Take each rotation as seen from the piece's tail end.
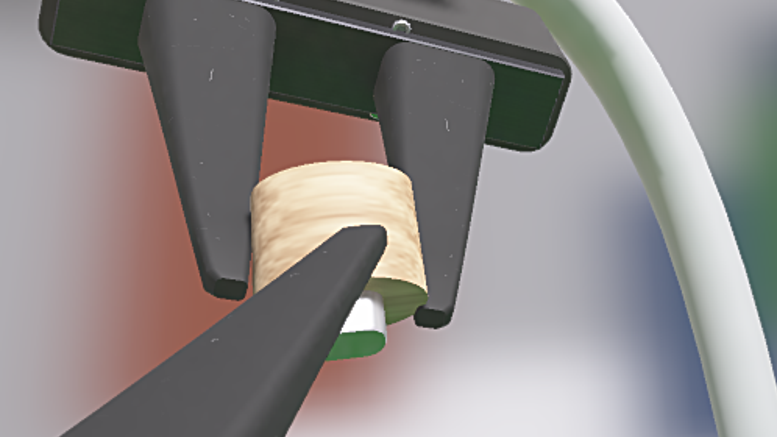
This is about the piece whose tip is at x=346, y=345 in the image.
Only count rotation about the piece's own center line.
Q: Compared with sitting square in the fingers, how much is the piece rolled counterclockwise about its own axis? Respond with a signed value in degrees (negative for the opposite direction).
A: -13.5
